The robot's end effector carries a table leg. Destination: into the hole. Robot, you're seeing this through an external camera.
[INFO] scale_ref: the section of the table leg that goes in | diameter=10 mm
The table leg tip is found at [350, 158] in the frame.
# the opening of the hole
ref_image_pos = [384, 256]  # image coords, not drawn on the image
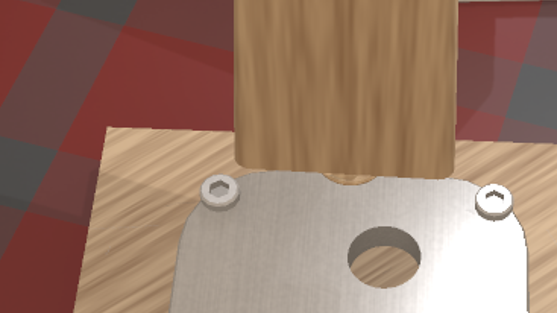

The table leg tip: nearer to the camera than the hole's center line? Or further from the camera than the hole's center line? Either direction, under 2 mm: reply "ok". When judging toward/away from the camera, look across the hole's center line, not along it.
ok

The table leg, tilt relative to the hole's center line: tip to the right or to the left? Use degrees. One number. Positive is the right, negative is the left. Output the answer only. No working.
-2

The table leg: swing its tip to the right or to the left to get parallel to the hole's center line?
Right

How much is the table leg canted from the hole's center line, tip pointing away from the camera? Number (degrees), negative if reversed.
-1

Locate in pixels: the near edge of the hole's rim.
[386, 288]

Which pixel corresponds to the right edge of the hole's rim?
[421, 255]

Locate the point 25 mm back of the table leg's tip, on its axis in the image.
[350, 33]

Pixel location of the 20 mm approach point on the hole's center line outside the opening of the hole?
[381, 181]

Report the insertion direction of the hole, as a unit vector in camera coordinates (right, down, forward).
[-0.07, 0.51, 0.86]

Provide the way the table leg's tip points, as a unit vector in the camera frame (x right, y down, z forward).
[-0.11, 0.53, 0.84]

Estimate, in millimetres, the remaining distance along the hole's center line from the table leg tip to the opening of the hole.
24.9 mm

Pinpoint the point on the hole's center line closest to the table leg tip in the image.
[381, 160]

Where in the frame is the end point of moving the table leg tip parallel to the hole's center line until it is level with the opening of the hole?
[356, 255]
